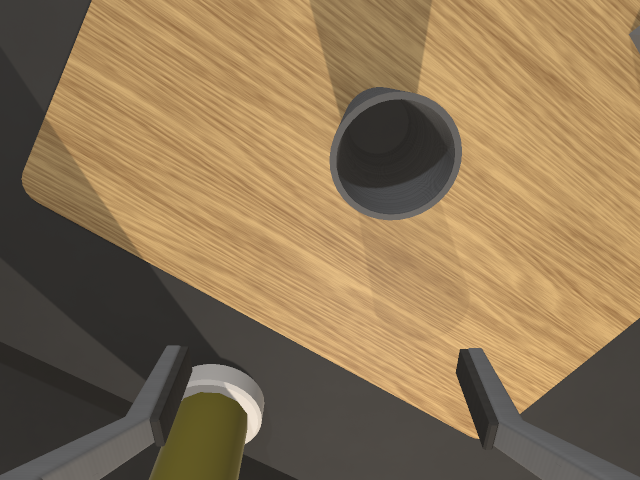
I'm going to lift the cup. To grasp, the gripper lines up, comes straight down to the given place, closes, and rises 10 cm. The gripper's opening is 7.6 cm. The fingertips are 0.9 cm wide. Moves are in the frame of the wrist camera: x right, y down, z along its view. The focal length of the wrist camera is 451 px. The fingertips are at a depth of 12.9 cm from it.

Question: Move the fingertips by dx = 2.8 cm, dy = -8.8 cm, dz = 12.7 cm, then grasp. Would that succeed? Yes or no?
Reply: No
